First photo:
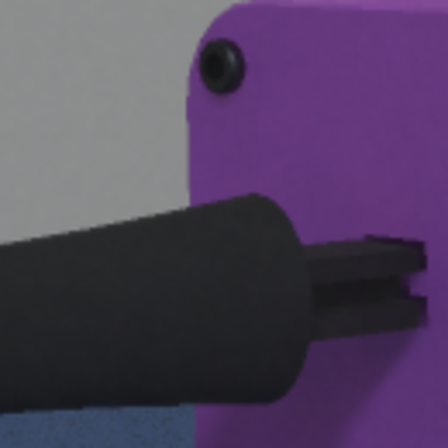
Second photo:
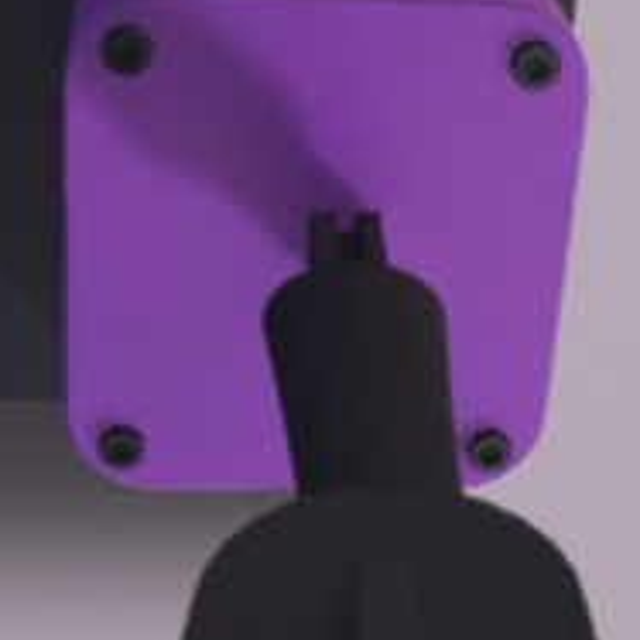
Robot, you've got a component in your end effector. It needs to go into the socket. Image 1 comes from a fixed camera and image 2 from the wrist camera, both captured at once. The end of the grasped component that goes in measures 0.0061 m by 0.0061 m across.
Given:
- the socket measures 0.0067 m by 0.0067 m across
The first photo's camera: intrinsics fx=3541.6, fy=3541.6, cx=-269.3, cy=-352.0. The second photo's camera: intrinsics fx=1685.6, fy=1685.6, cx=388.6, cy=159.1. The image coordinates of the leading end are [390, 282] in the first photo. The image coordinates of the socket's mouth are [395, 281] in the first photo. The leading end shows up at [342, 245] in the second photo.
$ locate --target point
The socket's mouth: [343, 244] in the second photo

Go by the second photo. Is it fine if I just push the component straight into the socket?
Yes. It's lined up and straight, so push it straight in.
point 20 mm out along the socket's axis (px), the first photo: [201, 304]
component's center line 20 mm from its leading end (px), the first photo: [196, 306]
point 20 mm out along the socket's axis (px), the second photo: [361, 359]
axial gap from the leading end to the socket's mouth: 0.4 mm
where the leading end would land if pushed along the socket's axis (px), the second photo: [342, 243]
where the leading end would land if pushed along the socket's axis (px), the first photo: [394, 282]
